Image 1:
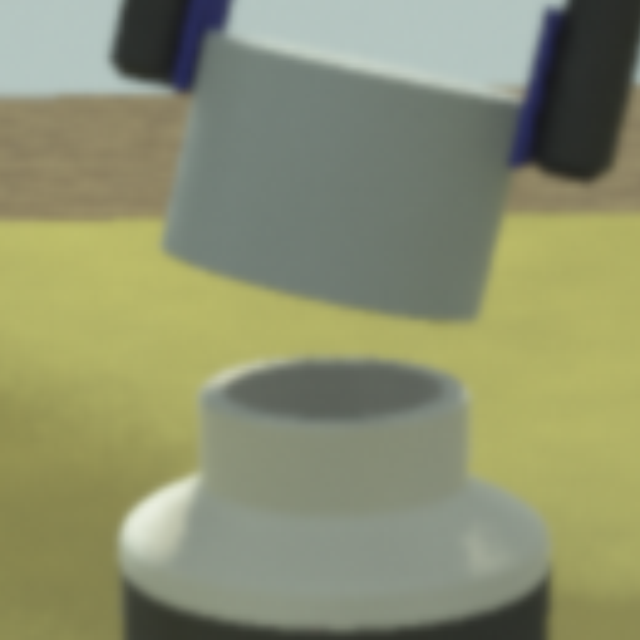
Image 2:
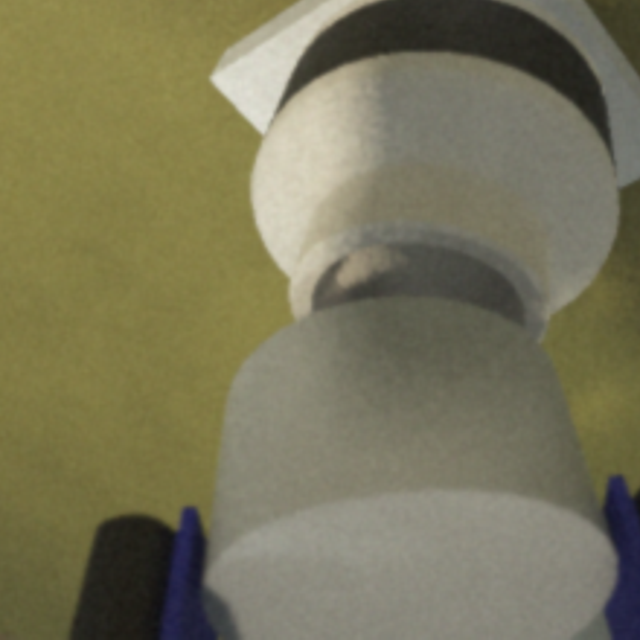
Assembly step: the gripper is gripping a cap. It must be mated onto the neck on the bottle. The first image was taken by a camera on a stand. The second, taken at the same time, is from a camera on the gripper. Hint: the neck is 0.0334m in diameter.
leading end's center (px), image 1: [318, 283]
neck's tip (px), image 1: [332, 388]
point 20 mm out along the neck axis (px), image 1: [331, 230]
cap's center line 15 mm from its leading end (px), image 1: [346, 162]
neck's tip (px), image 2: [417, 318]
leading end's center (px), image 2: [395, 420]
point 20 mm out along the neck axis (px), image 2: [396, 447]
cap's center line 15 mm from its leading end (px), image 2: [403, 517]
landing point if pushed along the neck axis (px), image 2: [409, 333]
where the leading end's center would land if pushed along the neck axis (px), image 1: [319, 394]
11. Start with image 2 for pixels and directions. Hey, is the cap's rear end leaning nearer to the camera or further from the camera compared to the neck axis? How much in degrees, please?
nearer, 11°
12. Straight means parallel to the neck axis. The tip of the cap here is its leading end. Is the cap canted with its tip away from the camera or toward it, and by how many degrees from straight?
Tip away from the camera, 11°
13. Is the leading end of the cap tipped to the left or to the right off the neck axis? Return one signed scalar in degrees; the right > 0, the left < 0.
-10
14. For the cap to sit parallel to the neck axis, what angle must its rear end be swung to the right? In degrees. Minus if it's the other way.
-10
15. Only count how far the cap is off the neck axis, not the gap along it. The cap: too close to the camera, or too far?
Too far
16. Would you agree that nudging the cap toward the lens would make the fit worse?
No
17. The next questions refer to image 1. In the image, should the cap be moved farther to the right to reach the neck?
Yes
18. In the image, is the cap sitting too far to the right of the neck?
No
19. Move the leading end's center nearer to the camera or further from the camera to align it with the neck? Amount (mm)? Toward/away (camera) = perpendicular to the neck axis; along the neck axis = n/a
further, 2.9 mm
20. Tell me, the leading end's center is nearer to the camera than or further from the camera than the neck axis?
nearer
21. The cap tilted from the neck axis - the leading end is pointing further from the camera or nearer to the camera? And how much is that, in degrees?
nearer, 7°
